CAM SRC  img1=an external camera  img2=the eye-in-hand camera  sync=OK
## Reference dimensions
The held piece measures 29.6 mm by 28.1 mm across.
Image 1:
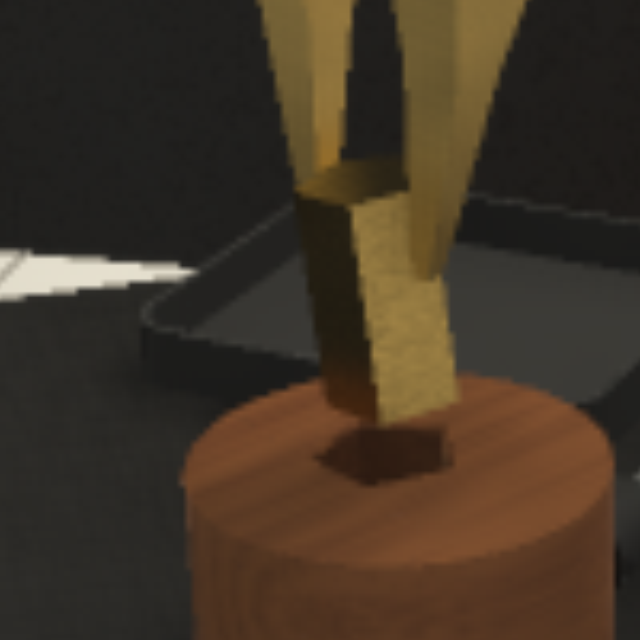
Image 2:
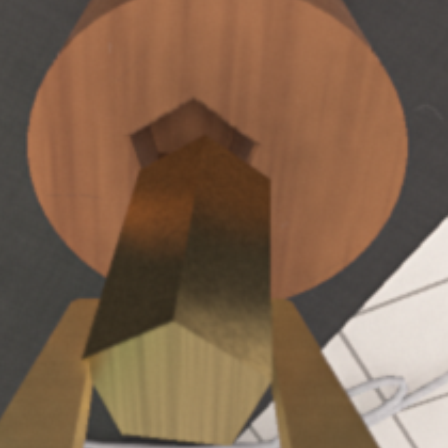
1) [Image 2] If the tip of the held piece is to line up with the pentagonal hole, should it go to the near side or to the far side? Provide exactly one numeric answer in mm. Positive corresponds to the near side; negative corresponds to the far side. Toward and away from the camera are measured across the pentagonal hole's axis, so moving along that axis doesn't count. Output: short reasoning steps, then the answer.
Image 2: tip at (204, 191), pentagonal hole at (190, 159)
Image 1: tip at (396, 394), pentagonal hole at (386, 451)
Let g be the gap along the axis, d the offset away from image 2's camera, and s the offset to the right in image 2
s ≈ 3.5 mm
In image 2 it looks 7.2 mm out along the axis: 0.53 g + 0.85 d - 0.02 s = 7.2
In image 1 it looks 12.3 mm out along the axis: 0.89 g - 0.29 d - 0.34 s = 12.3
Solving: g = 14.9 mm, d = -0.7 mm
Answer: -0.7
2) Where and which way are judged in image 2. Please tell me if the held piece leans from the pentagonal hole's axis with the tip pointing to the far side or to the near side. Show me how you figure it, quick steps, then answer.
If it were straight, the held piece would be seen about 35° from end-on
It's seen about 38° from end-on
Its back end leans 38 - 35 = 3° to the far side, so its tip points to the near side
Answer: Near side
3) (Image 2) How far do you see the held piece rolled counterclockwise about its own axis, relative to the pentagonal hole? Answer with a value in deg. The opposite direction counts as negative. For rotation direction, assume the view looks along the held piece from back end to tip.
2
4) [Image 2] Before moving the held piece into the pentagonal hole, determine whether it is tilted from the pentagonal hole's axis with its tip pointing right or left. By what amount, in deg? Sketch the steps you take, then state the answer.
Tip at (204, 191)
50 mm back along its center line: (175, 389)
If it were straight, that would be at (199, 377)
The difference has a component of 23.8 px left
At about 6.4 px/mm, that's 23.8 / 6.4 = 3.7 mm
Its back end leans asin(3.7 / 50) = 4° that way, so its tip points right
Answer: 4 degrees right
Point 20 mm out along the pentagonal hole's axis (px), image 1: (382, 369)
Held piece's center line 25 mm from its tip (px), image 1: (381, 289)
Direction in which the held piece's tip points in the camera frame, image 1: [0.14, 0.90, 0.41]
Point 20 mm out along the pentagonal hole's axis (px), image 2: (187, 206)
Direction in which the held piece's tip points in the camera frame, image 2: [0.12, -0.47, 0.87]
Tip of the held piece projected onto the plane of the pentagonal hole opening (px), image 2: (204, 157)
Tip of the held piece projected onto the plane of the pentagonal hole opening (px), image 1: (398, 455)
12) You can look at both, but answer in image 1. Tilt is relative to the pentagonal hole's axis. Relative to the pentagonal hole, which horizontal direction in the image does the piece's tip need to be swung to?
Left
